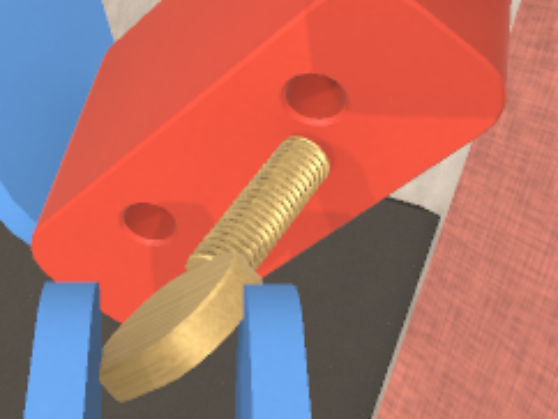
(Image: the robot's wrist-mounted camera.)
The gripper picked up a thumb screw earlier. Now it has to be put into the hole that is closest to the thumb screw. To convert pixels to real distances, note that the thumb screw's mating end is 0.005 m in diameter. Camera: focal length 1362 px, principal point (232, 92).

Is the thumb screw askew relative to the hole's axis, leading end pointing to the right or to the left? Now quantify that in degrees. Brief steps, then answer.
Leading end at (305, 157)
20 mm back along its center line: (186, 310)
If it were straight, that would be at (267, 337)
The difference has a component of 85.2 px to the left
At about 12.94 px/mm, that's 85.2 / 12.94 = 6.6 mm
Its back end leans asin(6.6 / 20) = 19° that way, so its leading end points to the right
=> right, 19°
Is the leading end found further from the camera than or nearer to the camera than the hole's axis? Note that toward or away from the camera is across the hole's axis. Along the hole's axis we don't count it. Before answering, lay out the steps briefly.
Leading end at (305, 157), hole at (314, 99)
Gap along the axis ≈ 2.8 mm
Pushed straight in, it lands at (310, 135)
Its miss has a component of 35.9 px further from the camera
Scale that way ≈ 8.26 px/mm
Offset = 35.9 / 8.26 = 4.3 mm
=> further
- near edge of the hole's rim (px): (319, 77)
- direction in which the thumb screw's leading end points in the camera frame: [0.50, -0.56, 0.66]
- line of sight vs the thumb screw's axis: 49°
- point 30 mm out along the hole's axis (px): (255, 379)
